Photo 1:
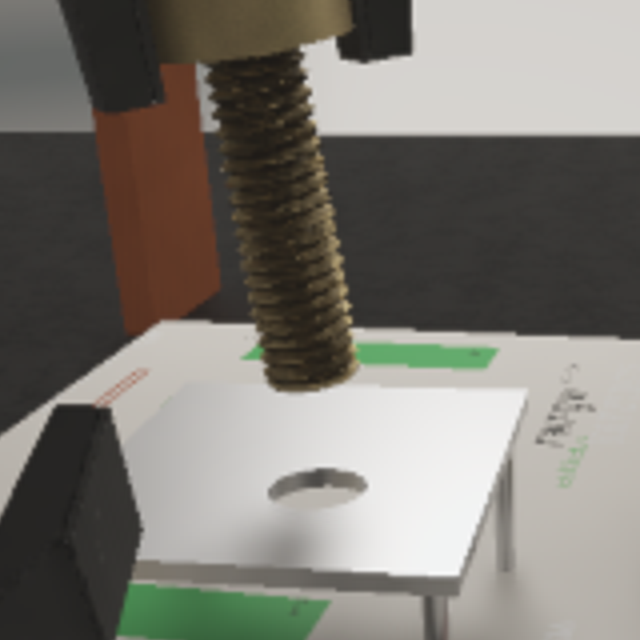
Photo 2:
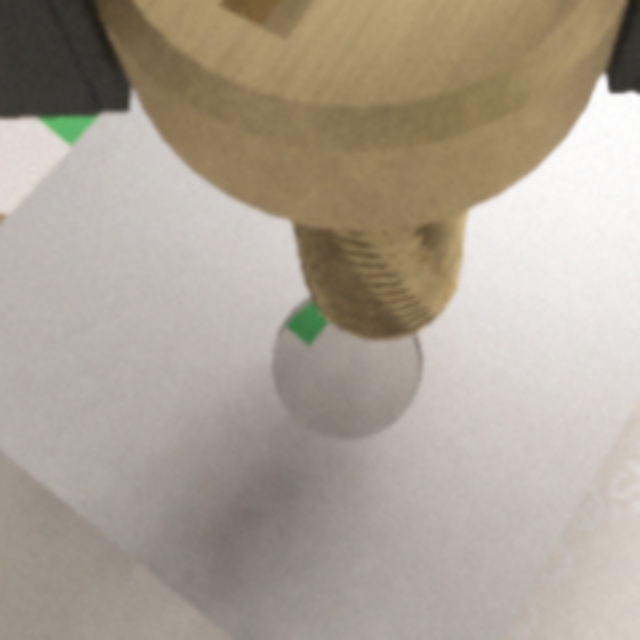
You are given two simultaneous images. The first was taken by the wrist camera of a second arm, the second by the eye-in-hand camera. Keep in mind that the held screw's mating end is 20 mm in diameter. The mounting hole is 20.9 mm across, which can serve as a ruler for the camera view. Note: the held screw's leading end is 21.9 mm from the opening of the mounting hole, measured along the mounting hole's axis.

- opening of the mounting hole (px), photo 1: (317, 488)
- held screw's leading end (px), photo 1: (312, 376)
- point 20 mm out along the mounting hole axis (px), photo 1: (309, 397)
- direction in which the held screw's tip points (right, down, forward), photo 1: [0.13, 0.87, 0.48]
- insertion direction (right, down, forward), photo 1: [0.04, 0.89, 0.46]
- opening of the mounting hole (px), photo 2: (347, 360)
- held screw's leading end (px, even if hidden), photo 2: (382, 265)
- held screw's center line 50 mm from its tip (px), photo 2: (372, 85)
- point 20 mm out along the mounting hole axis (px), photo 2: (355, 322)
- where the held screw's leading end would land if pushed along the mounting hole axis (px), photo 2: (370, 312)
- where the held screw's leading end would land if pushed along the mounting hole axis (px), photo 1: (321, 474)

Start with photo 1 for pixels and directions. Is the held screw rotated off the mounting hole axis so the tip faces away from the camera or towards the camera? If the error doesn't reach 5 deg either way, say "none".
none

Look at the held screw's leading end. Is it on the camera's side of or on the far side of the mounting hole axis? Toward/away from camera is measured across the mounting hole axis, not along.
far side

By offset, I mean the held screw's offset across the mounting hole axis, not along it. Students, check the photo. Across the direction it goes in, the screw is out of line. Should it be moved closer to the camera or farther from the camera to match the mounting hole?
Closer

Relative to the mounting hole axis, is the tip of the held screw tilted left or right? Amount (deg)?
right, 5 deg

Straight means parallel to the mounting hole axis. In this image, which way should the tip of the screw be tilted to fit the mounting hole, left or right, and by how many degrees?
Left, 5 degrees

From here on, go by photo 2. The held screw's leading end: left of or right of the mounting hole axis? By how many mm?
right, 3.1 mm

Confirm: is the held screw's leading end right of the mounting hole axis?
yes

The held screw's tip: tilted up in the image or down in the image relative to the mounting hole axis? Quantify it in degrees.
down, 1 deg

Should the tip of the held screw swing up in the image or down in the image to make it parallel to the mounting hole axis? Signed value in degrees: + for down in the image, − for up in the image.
-1

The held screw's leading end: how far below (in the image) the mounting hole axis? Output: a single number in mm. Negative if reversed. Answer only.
-6.7

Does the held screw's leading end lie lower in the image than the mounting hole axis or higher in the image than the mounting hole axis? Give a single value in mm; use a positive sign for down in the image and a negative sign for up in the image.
-6.7
